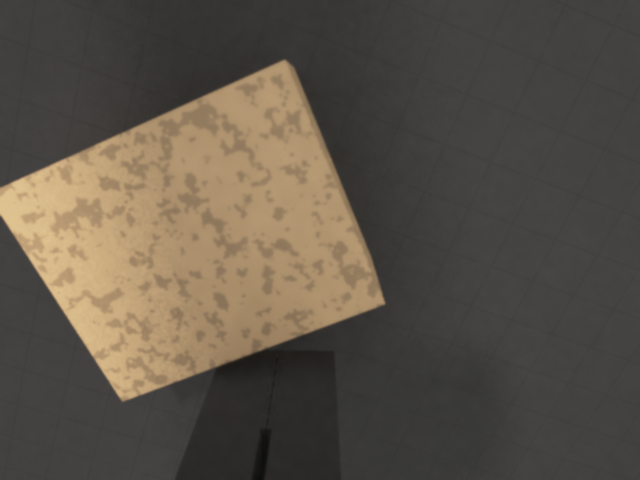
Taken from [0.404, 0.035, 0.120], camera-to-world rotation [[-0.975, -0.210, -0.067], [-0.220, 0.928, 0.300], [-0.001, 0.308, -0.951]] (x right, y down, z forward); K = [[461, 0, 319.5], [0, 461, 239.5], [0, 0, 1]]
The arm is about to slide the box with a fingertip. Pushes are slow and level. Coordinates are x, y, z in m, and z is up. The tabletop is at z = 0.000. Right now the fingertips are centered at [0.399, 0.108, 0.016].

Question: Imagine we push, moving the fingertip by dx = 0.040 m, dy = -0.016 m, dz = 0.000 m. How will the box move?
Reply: It slides, and turns clockwise by about 30° (seen from above).
